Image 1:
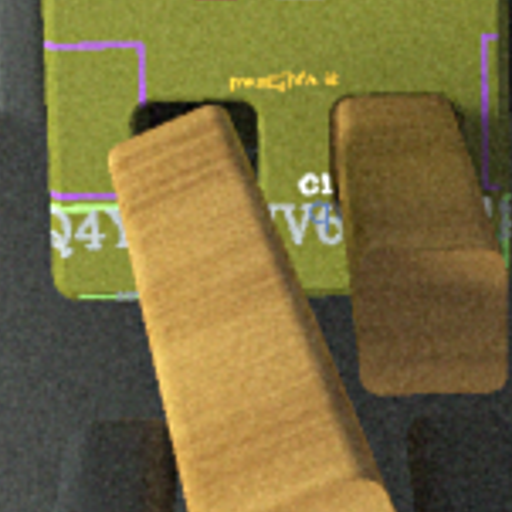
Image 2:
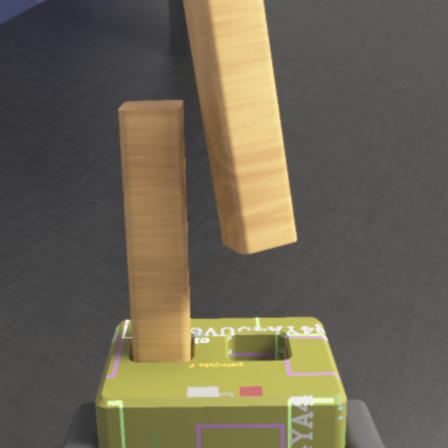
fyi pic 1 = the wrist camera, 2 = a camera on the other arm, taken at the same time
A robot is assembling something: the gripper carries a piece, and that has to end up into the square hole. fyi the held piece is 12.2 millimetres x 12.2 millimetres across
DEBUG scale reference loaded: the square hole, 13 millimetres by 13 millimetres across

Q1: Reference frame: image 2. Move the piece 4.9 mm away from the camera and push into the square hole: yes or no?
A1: No. Tilt the piece's back end 8° right and 4° towards the camera, pivoting on its tip. Turn it 21° clockwise, as seen from its back end. Then make that move, and push it straight in.
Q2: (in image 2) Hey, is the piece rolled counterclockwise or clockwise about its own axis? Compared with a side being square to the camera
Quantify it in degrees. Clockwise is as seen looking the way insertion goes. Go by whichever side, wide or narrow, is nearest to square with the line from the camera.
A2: 22° counterclockwise
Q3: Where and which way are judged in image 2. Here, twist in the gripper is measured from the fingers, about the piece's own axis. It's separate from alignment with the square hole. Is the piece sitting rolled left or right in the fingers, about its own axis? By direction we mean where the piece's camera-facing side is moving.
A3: right
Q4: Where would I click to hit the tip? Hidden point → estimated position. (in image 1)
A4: [187, 181]
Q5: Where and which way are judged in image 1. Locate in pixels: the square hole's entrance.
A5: [198, 162]
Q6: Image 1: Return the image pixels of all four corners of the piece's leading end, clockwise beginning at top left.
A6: [102, 151], [221, 98], [270, 210], [153, 262]
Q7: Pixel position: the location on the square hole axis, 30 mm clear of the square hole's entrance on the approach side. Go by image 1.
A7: [188, 244]
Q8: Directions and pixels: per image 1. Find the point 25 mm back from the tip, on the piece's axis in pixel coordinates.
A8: [218, 277]
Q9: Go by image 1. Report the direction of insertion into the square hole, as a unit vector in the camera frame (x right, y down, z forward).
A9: [0.03, -0.12, 0.99]
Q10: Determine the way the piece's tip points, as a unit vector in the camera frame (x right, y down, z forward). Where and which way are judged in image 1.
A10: [-0.11, -0.18, 0.98]
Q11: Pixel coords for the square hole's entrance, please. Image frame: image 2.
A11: [257, 345]
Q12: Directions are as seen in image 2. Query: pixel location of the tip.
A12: [259, 241]
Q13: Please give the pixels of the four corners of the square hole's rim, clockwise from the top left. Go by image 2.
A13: [227, 332], [284, 331], [290, 359], [228, 359]
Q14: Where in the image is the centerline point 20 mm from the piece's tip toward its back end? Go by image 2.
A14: [244, 145]
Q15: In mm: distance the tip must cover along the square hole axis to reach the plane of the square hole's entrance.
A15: 25.8 mm
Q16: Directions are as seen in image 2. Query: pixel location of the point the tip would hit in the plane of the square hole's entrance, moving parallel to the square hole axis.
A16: [259, 356]
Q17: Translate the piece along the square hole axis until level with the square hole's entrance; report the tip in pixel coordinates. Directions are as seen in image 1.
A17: [195, 116]
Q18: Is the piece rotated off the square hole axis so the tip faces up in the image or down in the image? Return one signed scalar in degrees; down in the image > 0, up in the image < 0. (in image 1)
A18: -4
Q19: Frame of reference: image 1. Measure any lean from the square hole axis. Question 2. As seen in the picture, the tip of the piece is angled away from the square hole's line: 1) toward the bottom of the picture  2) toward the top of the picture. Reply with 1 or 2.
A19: 2
